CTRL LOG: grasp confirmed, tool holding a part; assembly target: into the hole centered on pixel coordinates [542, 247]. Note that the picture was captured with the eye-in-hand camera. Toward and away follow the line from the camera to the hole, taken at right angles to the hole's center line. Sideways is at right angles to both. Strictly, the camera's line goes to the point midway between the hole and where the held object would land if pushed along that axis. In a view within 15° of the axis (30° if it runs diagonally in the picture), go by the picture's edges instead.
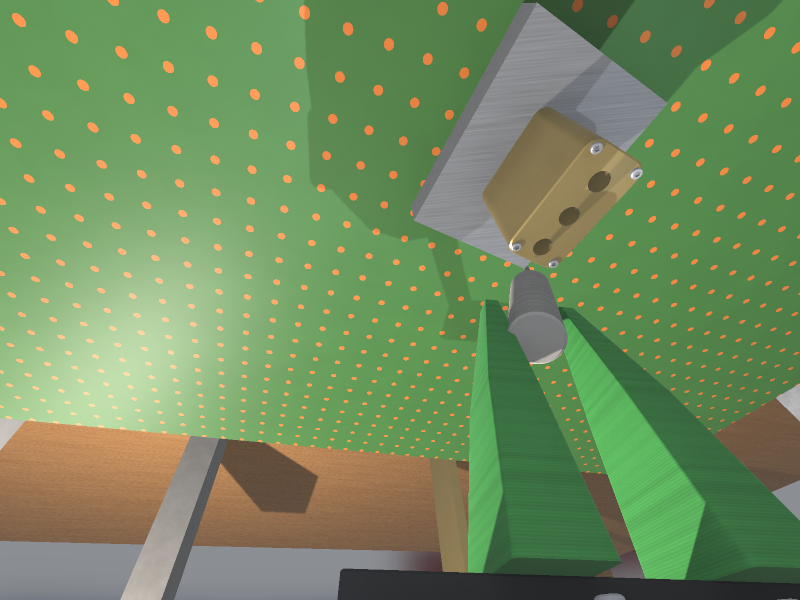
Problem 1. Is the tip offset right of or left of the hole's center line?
left
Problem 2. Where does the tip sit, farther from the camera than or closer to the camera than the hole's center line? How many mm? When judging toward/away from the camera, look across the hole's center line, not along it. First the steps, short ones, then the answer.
Tip at (527, 268), hole at (542, 247)
Gap along the axis ≈ 5.0 mm
Pushed straight in, it lands at (524, 263)
Its miss has a component of 5.4 px farther from the camera
Scale that way ≈ 1.16 px/mm
Offset = 5.4 / 1.16 = 4.7 mm
So: farther, 4.7 mm
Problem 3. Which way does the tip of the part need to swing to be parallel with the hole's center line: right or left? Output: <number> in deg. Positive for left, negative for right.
3
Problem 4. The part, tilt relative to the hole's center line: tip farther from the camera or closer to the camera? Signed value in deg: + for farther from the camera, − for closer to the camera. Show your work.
If it were straight, the part would be seen about 42° from end-on
It's seen about 11° from end-on
Its tail end leans 42 - 11 = 31° closer to the camera, so its tip points farther from the camera
So: 31
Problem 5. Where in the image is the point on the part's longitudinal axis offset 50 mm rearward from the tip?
(529, 286)
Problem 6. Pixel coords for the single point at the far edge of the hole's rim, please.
(546, 253)
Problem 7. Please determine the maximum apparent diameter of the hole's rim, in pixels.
21 px
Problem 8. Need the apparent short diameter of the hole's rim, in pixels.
15 px
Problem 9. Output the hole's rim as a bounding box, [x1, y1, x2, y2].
[532, 238, 552, 255]
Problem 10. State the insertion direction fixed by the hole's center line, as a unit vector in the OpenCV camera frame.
[-0.05, -0.65, 0.76]
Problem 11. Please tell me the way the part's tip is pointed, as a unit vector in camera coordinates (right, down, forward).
[0.31, -0.28, 0.91]
